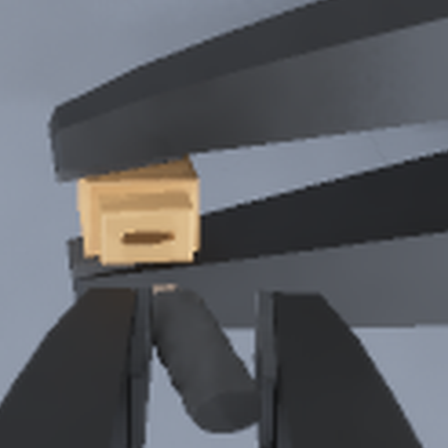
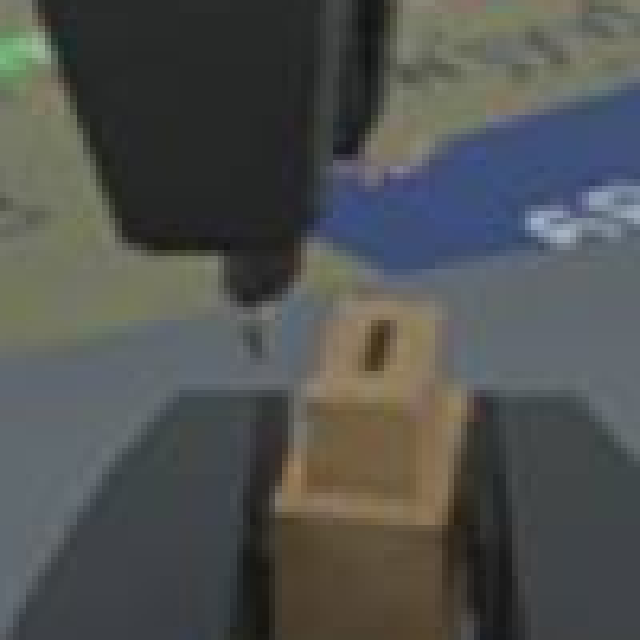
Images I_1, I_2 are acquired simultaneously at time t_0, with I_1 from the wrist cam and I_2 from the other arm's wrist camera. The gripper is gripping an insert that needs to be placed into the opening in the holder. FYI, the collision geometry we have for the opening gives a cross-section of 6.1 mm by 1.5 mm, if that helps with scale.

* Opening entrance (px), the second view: [376, 344]
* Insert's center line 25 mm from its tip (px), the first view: [222, 396]
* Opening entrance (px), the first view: [148, 238]
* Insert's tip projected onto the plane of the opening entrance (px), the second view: [265, 347]
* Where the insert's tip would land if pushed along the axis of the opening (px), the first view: [158, 287]
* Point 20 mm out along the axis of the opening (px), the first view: [169, 316]
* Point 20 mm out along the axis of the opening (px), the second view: [378, 13]
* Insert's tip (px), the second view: [265, 341]

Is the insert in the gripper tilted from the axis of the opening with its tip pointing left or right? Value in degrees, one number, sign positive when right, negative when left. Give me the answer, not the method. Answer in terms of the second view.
1

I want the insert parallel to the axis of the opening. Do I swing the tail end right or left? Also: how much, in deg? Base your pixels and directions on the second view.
Right, 1 degree
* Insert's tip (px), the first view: [158, 289]
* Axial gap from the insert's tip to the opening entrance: 0 mm

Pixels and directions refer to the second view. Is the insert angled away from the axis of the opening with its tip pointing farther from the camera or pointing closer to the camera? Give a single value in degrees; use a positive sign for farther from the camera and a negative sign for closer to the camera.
8

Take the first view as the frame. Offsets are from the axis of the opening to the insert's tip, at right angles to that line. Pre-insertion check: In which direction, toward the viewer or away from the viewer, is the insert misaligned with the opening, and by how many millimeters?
Away from the viewer, 6 mm
